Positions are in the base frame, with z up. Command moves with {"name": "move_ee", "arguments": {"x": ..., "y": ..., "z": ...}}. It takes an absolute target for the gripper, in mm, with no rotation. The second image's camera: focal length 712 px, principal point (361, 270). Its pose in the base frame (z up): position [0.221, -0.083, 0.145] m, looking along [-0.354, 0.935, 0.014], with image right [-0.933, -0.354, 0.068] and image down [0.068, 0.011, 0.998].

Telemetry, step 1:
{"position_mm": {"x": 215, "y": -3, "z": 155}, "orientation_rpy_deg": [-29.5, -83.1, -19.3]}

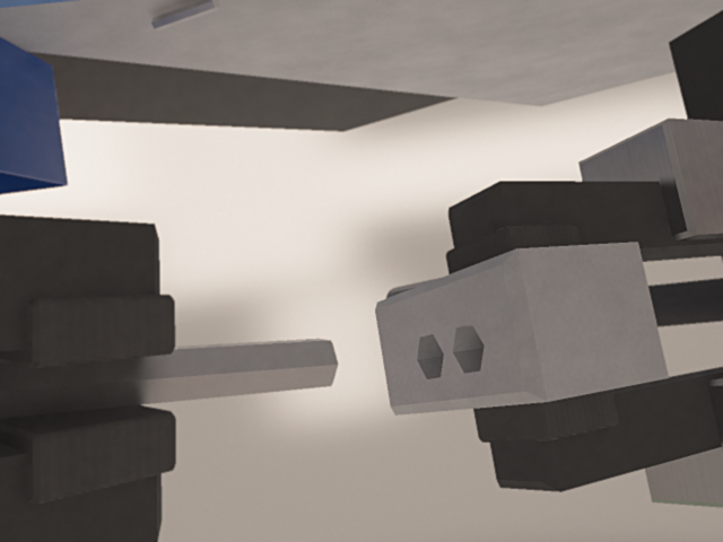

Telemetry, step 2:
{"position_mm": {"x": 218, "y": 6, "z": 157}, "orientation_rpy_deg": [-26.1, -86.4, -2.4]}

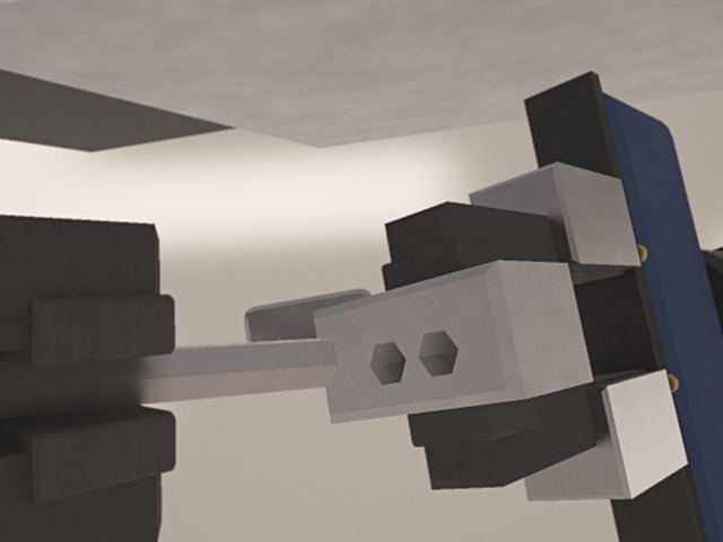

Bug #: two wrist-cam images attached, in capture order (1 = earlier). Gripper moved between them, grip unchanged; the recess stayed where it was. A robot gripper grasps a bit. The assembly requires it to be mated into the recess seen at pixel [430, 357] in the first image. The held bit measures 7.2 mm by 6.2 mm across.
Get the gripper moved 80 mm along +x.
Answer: {"name": "move_ee", "arguments": {"x": 298, "y": 6, "z": 157}}
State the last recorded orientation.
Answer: [-26.1, -86.4, -2.4]
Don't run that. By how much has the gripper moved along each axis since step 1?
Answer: {"x": 3, "y": 9, "z": 2}
